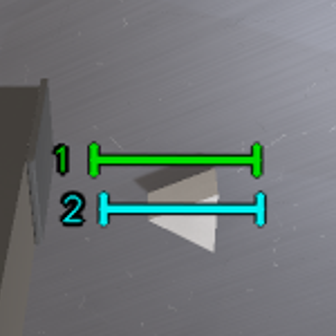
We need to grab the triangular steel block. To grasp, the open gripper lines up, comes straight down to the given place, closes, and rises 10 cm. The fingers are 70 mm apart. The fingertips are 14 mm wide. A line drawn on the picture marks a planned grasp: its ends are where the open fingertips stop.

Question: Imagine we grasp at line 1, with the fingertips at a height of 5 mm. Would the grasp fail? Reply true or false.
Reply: true
